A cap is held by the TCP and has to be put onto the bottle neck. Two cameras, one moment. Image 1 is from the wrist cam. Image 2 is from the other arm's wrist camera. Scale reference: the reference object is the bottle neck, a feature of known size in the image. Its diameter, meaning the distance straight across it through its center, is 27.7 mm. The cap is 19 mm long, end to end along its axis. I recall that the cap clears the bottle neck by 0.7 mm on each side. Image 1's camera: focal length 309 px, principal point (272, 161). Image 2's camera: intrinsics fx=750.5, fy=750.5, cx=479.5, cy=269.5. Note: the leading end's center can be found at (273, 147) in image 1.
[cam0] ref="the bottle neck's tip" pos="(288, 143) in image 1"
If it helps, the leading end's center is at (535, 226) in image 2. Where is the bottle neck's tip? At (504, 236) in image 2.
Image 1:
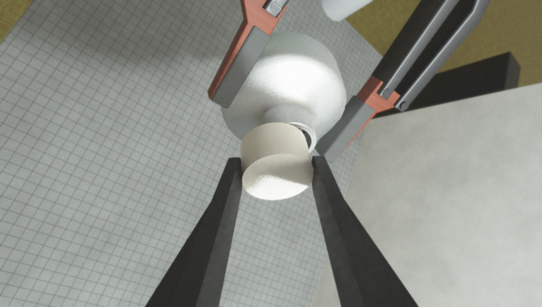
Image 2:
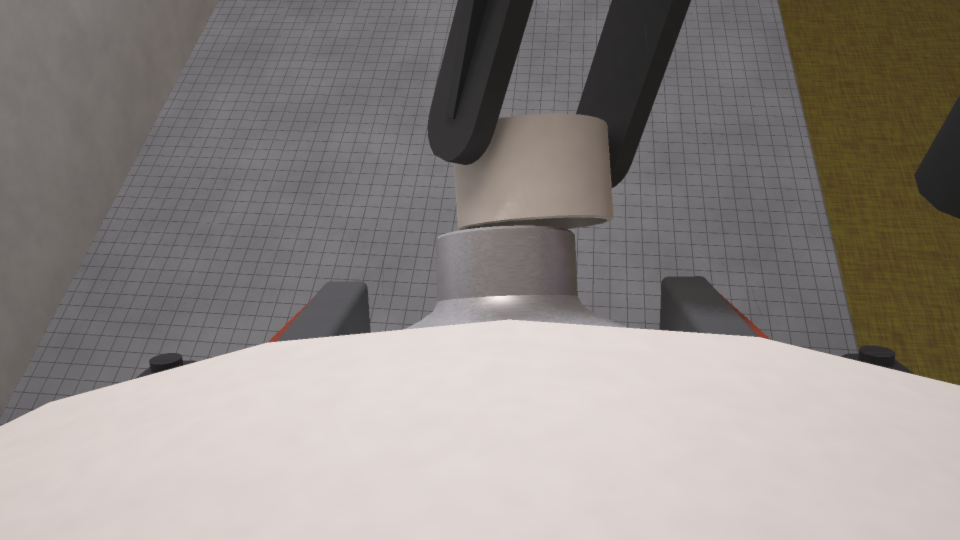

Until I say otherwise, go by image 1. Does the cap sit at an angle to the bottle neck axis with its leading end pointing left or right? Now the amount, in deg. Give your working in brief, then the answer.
Leading end at (273, 147)
10 mm back along its center line: (275, 162)
If it were straight, that would be at (274, 163)
The difference has a component of 1.3 px right
At about 2.19 px/mm, that's 1.3 / 2.19 = 0.6 mm
Its rear end leans asin(0.6 / 10) = 3° that way, so its leading end points left
Final answer: left, 3°

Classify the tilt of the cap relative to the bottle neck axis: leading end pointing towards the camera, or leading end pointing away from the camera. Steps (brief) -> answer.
If it were straight, the cap would be seen about 48° from end-on
It's seen about 46° from end-on
Its rear end leans 48 - 46 = 2° towards the camera, so its leading end points away from the camera
Final answer: away

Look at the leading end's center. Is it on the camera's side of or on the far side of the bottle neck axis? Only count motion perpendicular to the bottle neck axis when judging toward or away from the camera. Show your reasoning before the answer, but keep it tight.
Image 1: leading end at (273, 147), bottle neck at (288, 143)
Image 2: leading end at (535, 226), bottle neck at (504, 236)
Let g be the gap along the axis, d the offset away from image 1's camera, and s the offset to the right in image 1
s ≈ -7.3 mm
In image 1 it looks 0.7 mm out along the axis: 0.74 g + 0.68 d + 0.02 s = 0.7
In image 2 it looks 1.8 mm out along the axis: 0.99 g - 0.1 d + 0.09 s = 1.8
Solving: g = 2.3 mm, d = -1.3 mm
Final answer: camera's side
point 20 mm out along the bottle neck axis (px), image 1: (292, 176)
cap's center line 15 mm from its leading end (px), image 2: (530, 153)
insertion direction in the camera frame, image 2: [0.04, 0.99, -0.09]
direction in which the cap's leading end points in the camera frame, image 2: [0.06, 1.00, -0.03]
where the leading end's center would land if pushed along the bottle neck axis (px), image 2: (535, 237)
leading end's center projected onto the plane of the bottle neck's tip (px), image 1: (272, 143)

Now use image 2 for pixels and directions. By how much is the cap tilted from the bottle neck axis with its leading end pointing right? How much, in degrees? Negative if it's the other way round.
1
